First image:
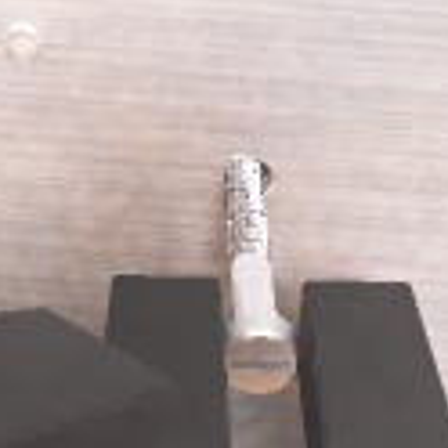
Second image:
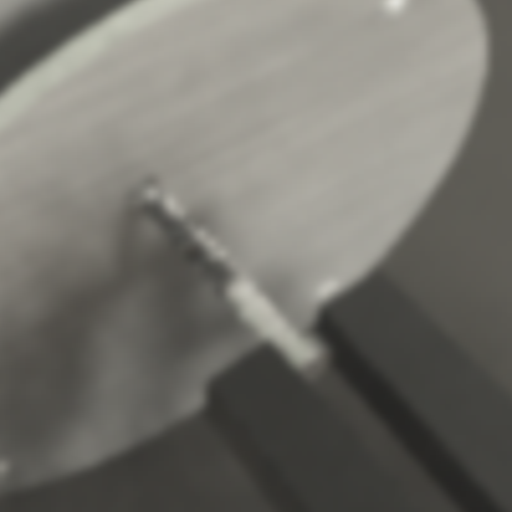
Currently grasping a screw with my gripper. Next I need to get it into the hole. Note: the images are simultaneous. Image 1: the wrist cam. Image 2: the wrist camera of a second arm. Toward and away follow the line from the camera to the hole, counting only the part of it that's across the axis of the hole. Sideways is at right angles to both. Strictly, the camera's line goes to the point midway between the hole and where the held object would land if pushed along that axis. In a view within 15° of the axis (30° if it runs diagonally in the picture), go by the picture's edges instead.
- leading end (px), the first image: (242, 170)
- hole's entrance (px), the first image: (250, 179)
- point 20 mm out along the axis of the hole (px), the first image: (244, 291)
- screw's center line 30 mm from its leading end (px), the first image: (258, 353)
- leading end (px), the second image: (152, 198)
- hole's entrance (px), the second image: (142, 191)
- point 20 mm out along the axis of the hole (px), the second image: (226, 301)
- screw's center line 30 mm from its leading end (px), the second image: (300, 361)
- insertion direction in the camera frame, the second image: [-0.50, -0.77, 0.38]
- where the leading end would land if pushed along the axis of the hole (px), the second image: (137, 178)
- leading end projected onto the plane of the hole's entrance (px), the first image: (243, 150)
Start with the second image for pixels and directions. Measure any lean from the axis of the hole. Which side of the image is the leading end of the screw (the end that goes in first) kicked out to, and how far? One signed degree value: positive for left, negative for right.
4°
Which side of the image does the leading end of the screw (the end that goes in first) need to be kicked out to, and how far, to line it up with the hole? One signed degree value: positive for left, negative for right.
-4°
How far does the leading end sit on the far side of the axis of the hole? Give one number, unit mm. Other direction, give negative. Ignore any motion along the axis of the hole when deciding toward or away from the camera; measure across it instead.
-4
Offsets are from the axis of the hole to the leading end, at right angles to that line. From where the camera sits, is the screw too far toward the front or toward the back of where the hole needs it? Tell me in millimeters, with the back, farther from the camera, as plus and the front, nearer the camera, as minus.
-4 mm
